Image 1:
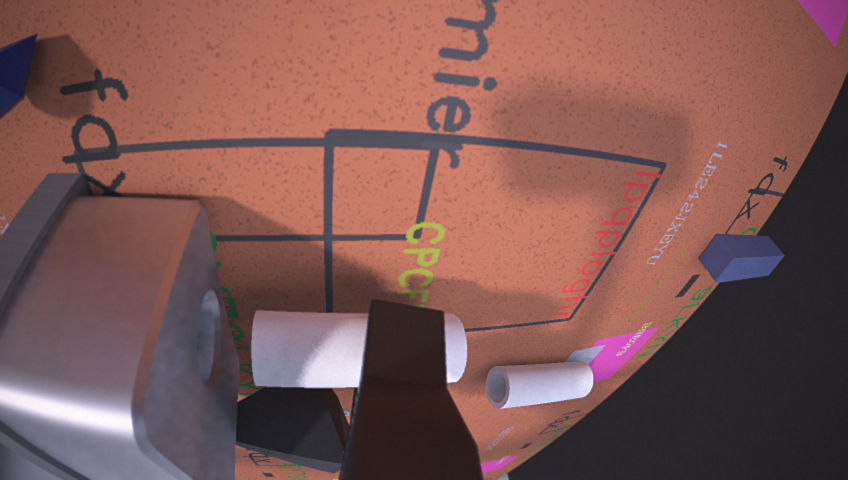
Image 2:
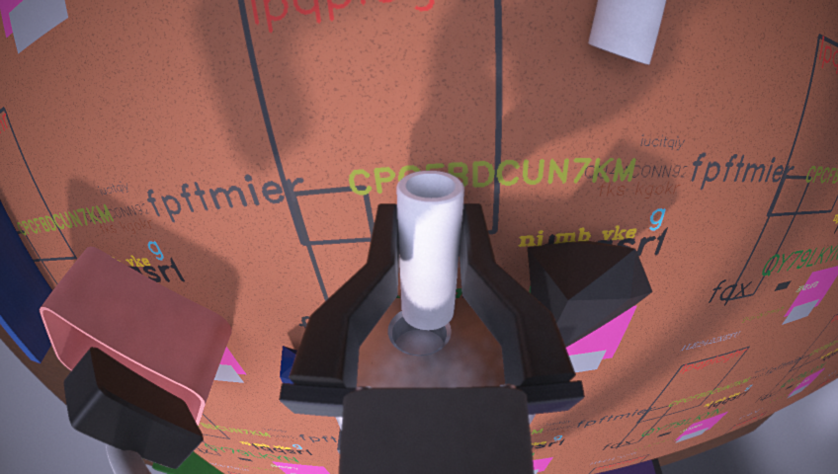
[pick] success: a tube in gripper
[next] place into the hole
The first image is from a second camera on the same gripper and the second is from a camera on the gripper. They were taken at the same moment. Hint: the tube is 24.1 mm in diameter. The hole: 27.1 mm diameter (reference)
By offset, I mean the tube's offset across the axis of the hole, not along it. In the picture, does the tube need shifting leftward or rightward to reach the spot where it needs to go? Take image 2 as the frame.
It needs shifting leftward.
